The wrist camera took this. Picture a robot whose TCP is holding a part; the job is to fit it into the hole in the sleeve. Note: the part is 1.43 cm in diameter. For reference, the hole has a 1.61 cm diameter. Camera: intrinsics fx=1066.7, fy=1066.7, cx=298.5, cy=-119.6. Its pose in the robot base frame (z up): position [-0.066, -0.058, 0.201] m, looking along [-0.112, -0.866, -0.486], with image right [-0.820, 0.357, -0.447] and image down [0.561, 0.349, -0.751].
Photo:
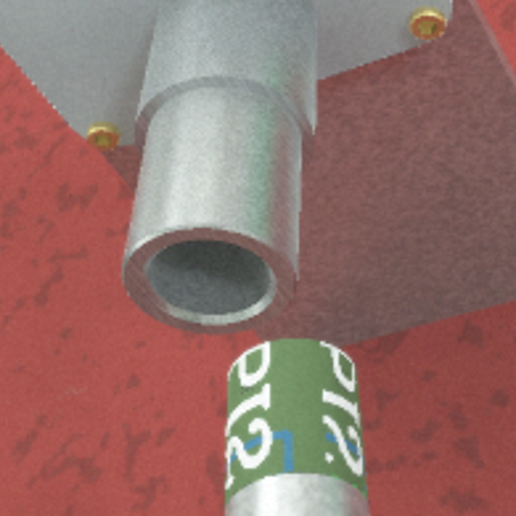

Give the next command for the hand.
Tilt the part's back end 3° to the left and 3° further from the camera, pivoting on its tip. Shift the part 10.8 mm to the left and 10.4 mm further from the camera. Then slide it straight in.

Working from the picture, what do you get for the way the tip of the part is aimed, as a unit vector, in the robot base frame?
[-0.36, -0.93, -0.01]

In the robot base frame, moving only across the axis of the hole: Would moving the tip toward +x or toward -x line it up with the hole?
+x

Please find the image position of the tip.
(292, 376)

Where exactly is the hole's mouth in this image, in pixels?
(208, 283)

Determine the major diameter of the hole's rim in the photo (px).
123 px

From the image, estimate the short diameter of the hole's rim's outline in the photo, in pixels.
76 px

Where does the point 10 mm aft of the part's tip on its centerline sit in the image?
(295, 465)

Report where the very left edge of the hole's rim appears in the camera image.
(147, 279)

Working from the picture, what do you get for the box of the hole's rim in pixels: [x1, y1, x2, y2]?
[147, 244, 270, 320]

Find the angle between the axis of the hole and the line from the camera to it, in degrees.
55°

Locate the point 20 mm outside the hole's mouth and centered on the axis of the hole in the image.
(192, 434)

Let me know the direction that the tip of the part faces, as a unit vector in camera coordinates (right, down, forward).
[-0.04, -0.52, 0.85]

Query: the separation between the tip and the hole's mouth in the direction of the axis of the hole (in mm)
18.4 mm

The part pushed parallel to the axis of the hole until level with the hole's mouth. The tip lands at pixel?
(297, 237)

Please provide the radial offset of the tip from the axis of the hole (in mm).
15.0 mm
